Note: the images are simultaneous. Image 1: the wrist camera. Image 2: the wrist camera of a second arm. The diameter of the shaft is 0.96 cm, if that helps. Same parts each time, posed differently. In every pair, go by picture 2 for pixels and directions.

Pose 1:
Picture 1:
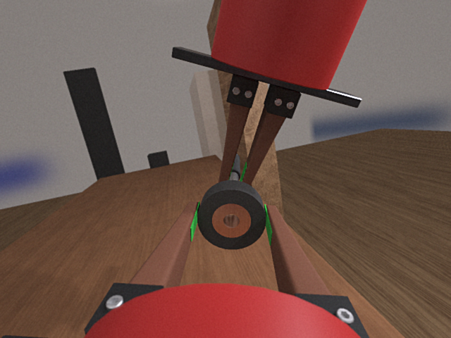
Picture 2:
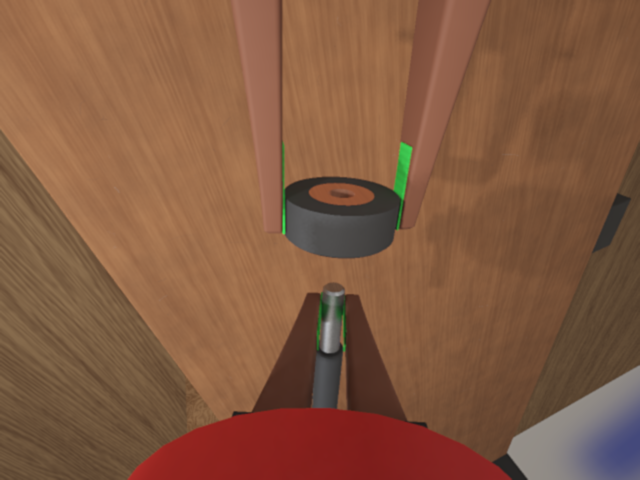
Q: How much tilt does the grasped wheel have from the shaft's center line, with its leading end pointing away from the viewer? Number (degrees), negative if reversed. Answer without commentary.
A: 0
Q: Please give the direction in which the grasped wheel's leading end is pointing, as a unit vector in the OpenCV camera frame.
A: [-0.05, 0.89, 0.45]

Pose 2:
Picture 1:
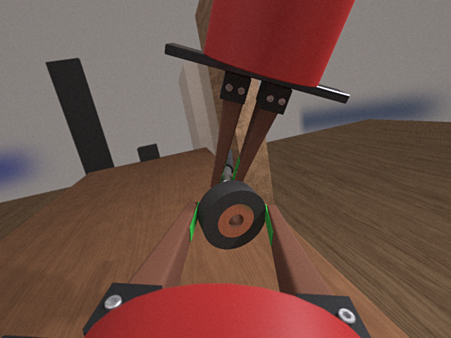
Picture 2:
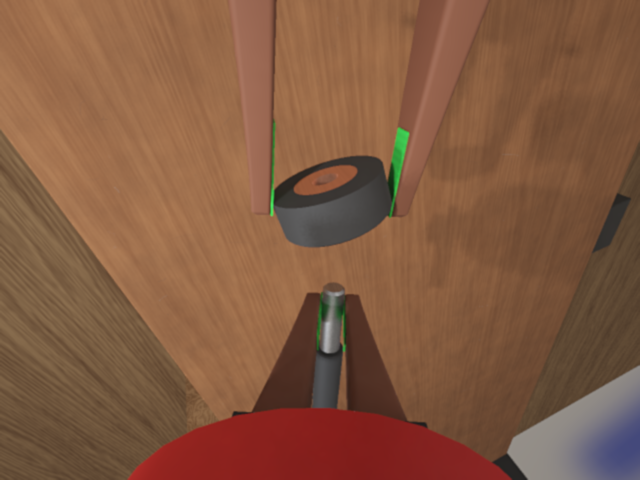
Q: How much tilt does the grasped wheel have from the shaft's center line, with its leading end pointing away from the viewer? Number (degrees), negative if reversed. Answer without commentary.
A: 4
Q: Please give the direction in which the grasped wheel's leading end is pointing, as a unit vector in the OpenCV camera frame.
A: [0.30, 0.83, 0.47]

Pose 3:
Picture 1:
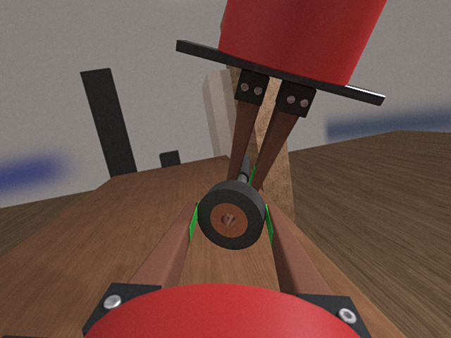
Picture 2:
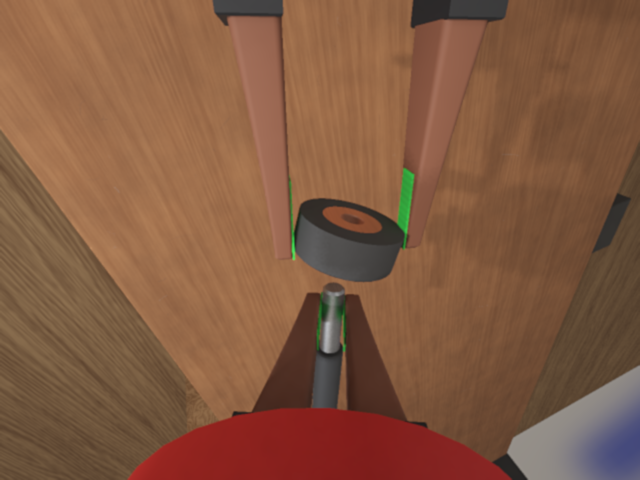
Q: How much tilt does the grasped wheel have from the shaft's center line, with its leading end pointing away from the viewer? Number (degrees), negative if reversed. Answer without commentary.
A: -3
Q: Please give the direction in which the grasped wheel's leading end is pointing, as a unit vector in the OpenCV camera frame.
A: [-0.23, 0.88, 0.41]

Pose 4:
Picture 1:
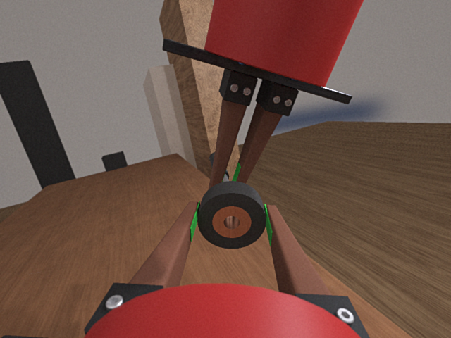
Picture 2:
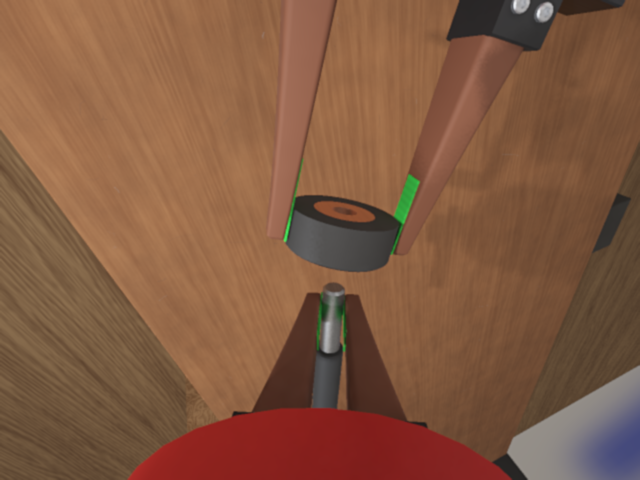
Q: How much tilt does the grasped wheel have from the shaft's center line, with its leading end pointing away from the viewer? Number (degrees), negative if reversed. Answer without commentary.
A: -7
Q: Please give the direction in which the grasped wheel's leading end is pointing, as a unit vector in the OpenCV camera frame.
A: [-0.18, 0.92, 0.35]

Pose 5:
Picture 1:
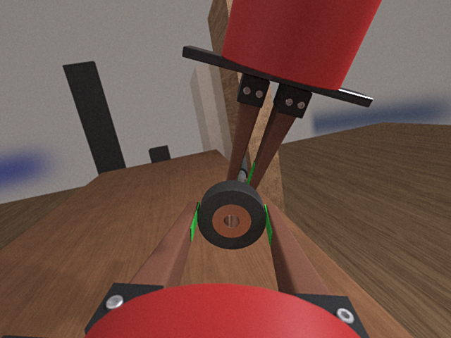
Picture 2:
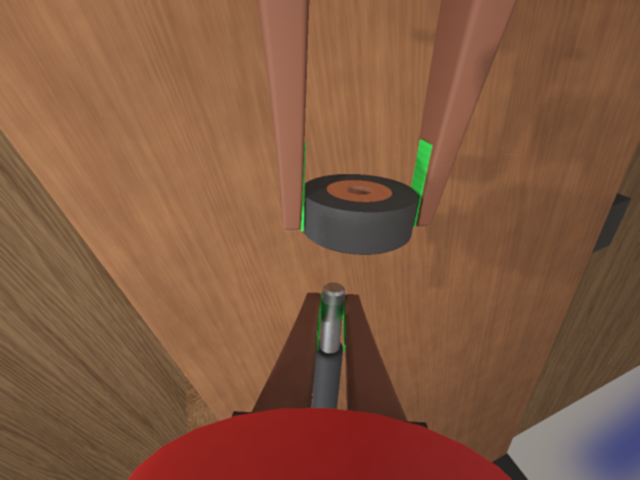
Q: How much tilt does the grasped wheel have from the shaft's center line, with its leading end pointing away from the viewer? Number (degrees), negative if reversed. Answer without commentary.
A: 0
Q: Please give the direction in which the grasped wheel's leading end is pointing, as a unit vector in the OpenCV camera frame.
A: [-0.03, 0.89, 0.46]
